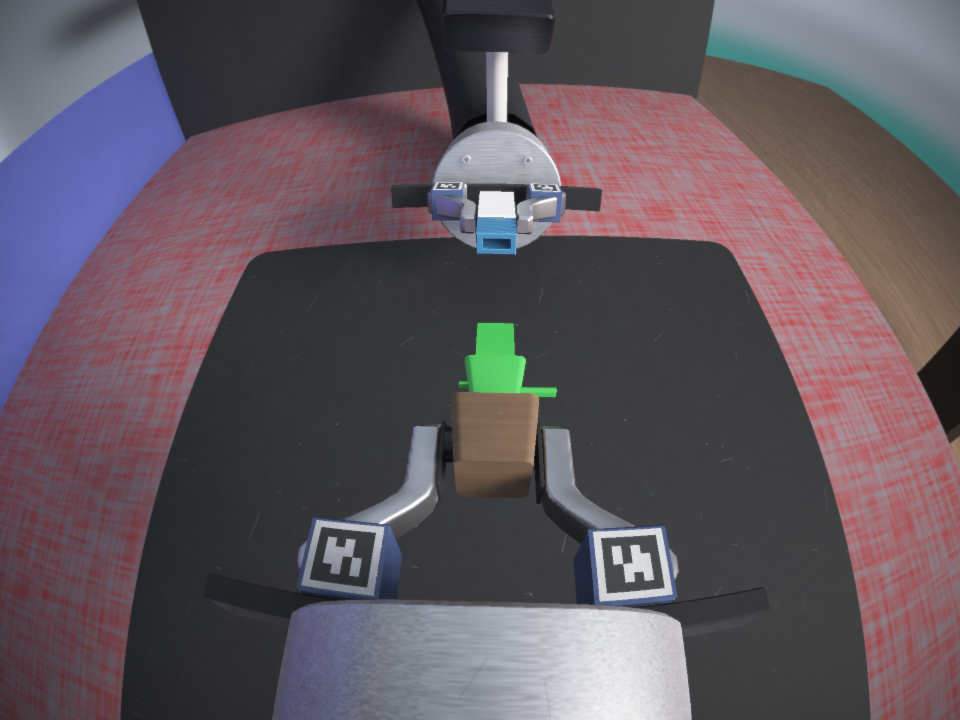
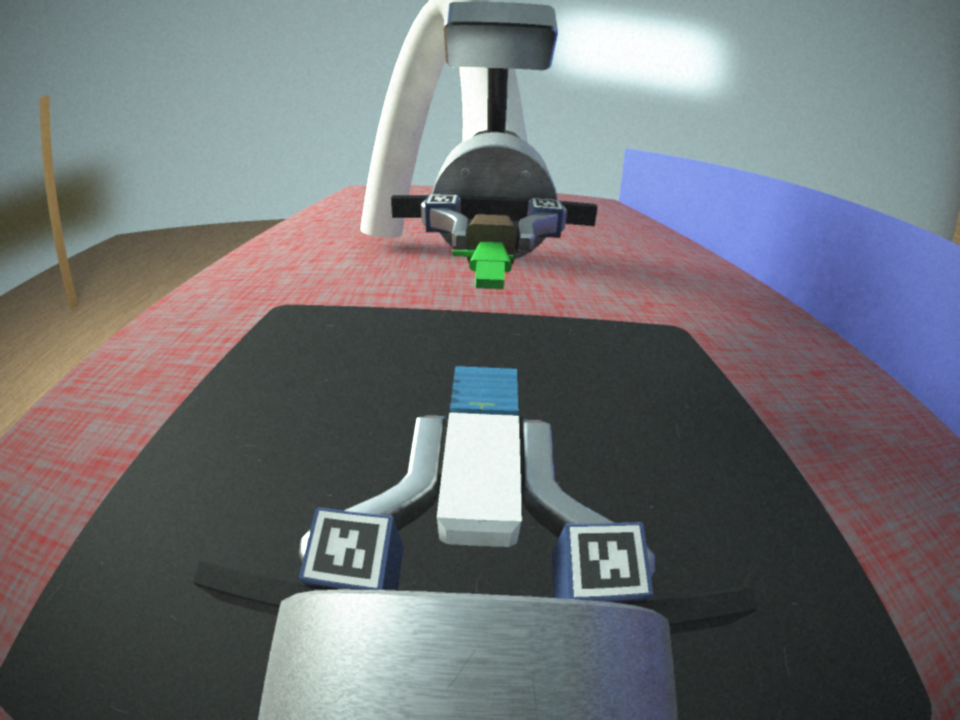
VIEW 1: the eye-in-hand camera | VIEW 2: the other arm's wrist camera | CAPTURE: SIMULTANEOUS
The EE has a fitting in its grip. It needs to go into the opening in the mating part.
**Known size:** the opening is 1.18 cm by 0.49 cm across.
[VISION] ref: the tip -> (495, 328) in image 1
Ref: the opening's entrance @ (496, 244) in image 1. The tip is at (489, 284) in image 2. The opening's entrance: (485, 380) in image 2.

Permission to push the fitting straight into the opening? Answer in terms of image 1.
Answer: Yes. It's lined up and straight, so slide it straight in.
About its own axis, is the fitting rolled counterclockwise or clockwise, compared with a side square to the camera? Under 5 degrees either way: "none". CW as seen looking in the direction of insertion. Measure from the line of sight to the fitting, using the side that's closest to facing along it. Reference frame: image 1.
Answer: none
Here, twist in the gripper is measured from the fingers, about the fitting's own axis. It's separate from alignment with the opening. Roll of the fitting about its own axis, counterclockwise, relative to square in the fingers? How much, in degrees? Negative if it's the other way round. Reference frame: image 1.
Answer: 0
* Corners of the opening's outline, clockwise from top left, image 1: (482, 239), (510, 239), (509, 249), (482, 249)
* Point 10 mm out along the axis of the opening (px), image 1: (496, 255)
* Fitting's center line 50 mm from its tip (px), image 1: (493, 458)
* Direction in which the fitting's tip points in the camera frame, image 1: [0.03, -0.69, 0.72]
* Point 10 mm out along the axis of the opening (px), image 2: (486, 358)
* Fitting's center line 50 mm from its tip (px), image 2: (491, 235)
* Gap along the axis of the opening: 57.0 mm
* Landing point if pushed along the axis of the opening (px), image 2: (485, 380)
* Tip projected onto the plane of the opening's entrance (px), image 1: (496, 244)
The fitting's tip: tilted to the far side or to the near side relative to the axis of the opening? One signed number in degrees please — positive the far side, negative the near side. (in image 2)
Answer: 0
